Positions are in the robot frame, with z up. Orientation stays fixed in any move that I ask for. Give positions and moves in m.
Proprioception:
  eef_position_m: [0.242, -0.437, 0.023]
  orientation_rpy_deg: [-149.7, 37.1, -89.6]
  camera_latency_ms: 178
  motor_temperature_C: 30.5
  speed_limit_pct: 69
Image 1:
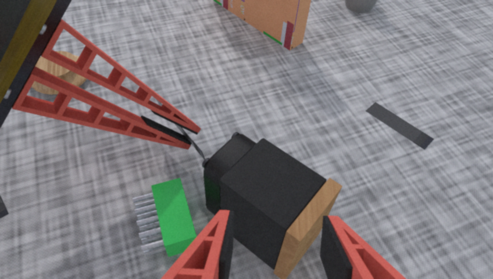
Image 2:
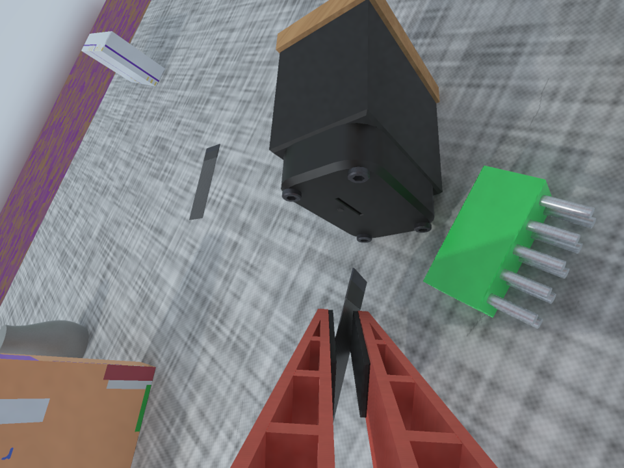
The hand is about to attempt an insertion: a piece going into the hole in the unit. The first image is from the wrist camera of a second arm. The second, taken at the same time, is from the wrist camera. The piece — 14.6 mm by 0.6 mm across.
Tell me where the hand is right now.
[0.242, -0.437, 0.023]
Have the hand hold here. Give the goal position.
[0.242, -0.437, 0.023]
